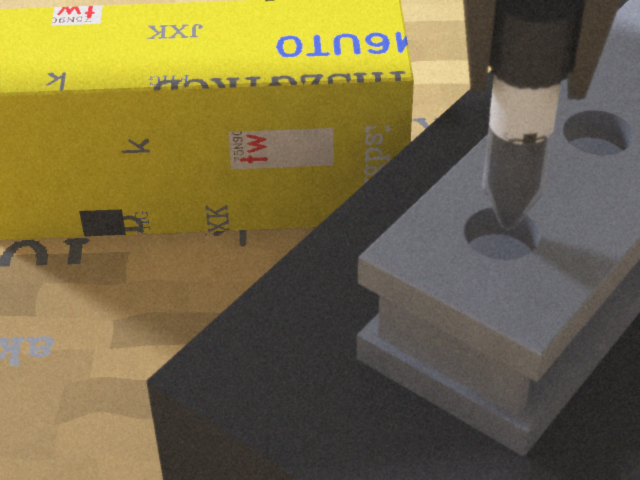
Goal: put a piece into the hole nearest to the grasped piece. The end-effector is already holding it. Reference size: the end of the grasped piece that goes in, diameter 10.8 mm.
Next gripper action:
It's lined up and straight, so guide it straight in.
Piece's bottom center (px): [508, 225]
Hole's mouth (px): [501, 232]
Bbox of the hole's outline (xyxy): [464, 206, 539, 260]
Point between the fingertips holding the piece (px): [526, 78]
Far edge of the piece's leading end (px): [508, 220]
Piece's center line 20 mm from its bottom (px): [519, 141]
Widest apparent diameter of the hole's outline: 76 px
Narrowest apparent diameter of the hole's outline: 52 px
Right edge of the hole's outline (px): [539, 237]
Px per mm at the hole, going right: 5.5
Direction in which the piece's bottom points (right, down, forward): [0.01, 0.71, 0.71]
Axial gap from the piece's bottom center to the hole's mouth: 1.5 mm
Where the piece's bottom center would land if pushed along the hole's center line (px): [507, 231]
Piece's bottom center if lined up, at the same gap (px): [502, 227]
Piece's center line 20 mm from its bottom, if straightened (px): [519, 141]
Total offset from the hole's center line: 1.1 mm
